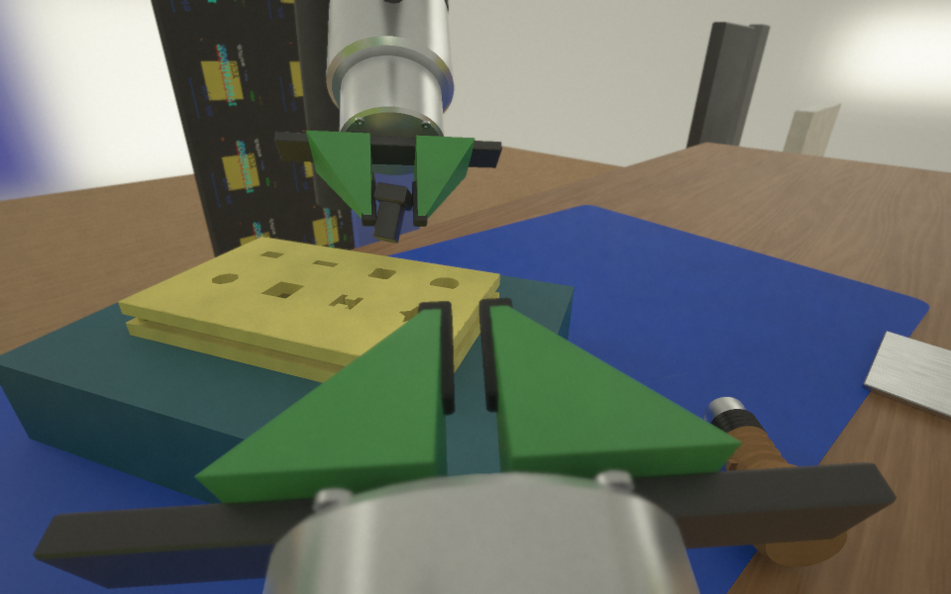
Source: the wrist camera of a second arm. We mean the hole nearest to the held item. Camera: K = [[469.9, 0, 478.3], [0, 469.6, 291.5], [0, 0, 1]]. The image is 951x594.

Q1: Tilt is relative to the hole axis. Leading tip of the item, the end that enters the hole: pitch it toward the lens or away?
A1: Away
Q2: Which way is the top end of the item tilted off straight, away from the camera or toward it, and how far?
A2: Away from the camera, 29.3 degrees
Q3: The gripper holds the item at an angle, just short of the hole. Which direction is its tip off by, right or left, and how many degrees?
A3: Left, 16.0 degrees
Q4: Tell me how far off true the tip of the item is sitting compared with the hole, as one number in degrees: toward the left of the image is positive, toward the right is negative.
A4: 16.0°
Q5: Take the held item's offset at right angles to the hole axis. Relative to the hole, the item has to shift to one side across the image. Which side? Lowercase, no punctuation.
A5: left
